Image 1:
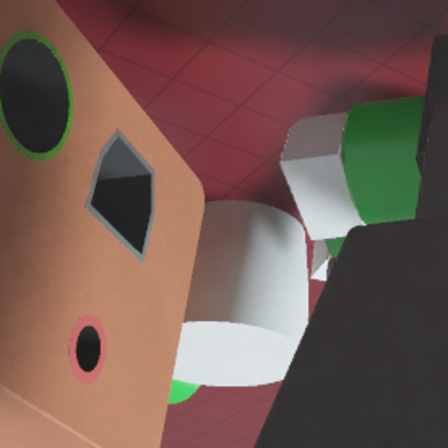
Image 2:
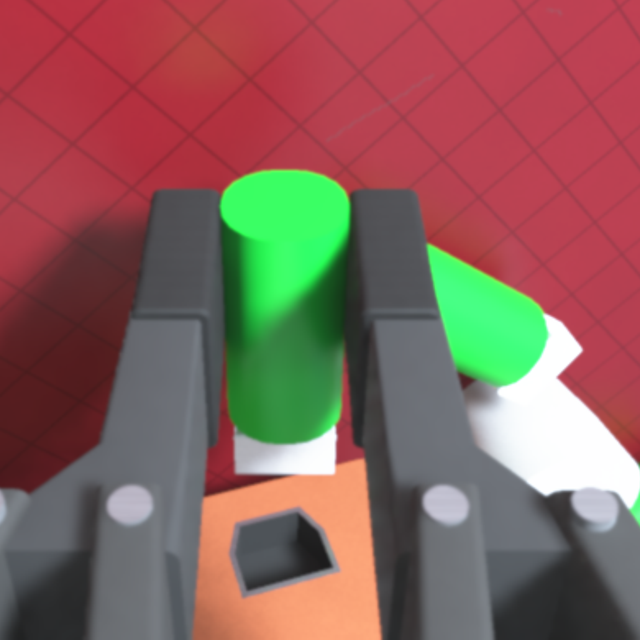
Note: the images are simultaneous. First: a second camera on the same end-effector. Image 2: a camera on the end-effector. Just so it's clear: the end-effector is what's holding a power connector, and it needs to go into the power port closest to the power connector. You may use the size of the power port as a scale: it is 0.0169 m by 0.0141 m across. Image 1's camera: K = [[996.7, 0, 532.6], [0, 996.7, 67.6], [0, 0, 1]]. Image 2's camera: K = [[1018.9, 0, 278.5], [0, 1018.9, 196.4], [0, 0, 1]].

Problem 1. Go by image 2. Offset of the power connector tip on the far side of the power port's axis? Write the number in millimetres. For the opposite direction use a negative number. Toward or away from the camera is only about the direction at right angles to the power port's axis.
0.6
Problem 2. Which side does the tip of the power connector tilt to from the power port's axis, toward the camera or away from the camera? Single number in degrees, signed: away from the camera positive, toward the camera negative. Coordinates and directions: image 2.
-0.9
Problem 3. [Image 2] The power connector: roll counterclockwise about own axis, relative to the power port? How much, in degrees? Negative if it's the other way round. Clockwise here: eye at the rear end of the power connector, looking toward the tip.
-17.1
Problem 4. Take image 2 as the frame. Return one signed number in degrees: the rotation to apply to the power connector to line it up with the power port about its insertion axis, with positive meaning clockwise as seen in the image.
-17.1
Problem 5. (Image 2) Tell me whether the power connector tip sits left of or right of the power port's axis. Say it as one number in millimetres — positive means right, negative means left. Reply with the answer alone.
0.8
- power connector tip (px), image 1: [302, 173]
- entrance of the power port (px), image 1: [126, 192]
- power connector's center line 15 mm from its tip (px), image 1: [394, 161]
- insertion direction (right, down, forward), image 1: [-0.99, 0.12, 0.09]
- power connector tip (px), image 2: [284, 443]
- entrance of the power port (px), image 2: [279, 548]
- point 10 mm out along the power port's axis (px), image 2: [279, 515]
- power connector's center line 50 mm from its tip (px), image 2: [284, 209]
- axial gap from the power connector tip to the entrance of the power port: 29.1 mm
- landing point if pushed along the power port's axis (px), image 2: [283, 545]
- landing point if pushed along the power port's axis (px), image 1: [129, 193]
